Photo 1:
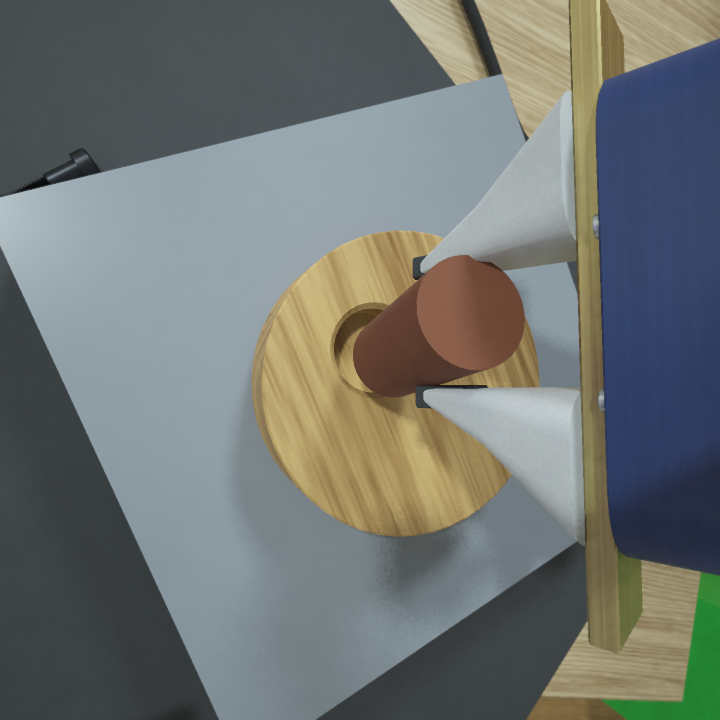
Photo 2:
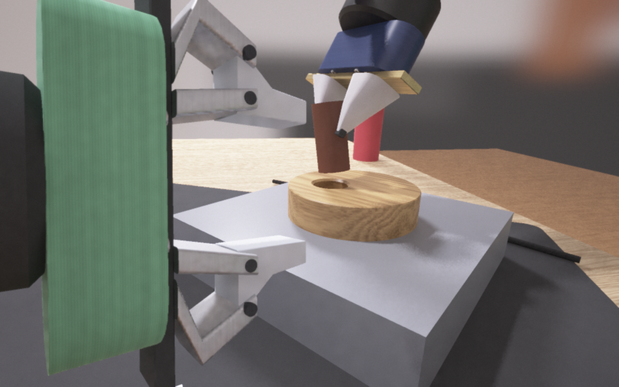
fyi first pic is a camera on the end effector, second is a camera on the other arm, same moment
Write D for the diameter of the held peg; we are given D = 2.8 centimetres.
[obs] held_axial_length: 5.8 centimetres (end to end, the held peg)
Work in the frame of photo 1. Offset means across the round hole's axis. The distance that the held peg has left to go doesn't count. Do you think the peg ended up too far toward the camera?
No

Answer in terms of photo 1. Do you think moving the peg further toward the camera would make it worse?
No

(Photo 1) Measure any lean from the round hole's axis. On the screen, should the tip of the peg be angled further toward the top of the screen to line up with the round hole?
Yes

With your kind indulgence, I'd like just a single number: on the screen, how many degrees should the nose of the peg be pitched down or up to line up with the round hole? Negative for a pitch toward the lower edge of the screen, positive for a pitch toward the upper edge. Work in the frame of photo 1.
+9°

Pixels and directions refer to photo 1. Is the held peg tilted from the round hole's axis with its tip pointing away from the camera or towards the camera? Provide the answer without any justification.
Away

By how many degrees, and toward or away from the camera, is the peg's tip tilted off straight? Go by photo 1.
3 degrees, away from the camera.
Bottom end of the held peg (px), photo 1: (392, 357)
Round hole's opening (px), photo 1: (376, 350)
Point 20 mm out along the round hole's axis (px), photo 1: (398, 347)
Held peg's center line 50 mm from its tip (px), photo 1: (457, 319)
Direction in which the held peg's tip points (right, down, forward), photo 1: [-0.27, 0.18, 0.95]
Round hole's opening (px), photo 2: (330, 183)
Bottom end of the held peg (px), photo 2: (334, 170)
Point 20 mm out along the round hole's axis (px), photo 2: (331, 161)
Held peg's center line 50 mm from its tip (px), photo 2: (328, 111)
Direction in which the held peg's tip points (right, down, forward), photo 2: [0.11, 0.97, 0.20]
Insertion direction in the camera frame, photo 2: [-0.03, 0.95, 0.30]
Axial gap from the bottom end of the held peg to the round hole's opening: 12 mm
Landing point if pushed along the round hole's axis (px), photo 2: (333, 184)
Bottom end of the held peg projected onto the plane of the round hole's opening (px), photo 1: (378, 358)
